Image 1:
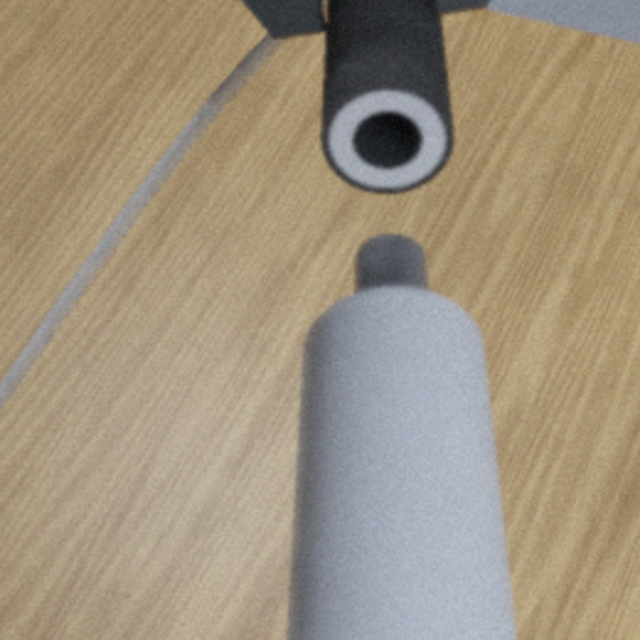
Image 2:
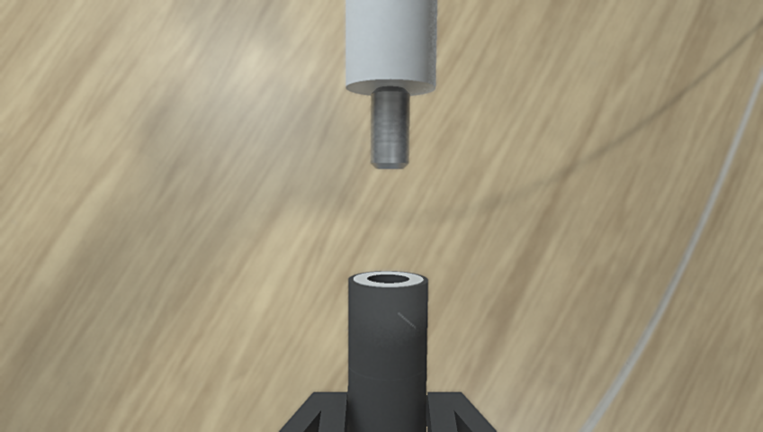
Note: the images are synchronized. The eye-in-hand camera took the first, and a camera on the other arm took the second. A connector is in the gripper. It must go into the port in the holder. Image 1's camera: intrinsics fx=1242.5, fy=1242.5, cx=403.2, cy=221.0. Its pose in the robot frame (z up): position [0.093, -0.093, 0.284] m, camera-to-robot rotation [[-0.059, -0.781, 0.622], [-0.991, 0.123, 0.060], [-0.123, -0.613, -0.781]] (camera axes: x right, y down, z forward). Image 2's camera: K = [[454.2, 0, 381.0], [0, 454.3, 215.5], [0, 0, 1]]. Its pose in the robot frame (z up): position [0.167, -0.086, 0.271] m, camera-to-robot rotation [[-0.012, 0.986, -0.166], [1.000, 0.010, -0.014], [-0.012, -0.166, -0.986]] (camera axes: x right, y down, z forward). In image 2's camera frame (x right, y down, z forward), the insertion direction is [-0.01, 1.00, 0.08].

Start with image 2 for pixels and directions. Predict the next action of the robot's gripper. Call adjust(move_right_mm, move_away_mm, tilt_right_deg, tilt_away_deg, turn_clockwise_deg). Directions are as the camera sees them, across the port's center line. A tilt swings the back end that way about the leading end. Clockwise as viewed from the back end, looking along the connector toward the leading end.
adjust(0.0, -0.1, 0, 0, 0)
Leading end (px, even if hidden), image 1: [390, 255]
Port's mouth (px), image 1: [387, 140]
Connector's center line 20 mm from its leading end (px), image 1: [396, 454]
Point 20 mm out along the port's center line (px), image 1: [392, 292]
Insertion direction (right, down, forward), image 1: [-0.03, -0.61, 0.79]
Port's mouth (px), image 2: [388, 278]
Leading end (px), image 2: [389, 169]
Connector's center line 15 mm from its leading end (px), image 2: [390, 59]
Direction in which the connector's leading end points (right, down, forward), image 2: [-0.01, 1.00, 0.08]
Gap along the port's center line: 15 mm
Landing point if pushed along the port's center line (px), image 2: [388, 278]
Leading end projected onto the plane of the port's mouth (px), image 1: [387, 141]

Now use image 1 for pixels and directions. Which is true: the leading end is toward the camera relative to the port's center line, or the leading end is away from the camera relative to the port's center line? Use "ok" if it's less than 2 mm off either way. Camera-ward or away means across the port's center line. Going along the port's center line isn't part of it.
ok
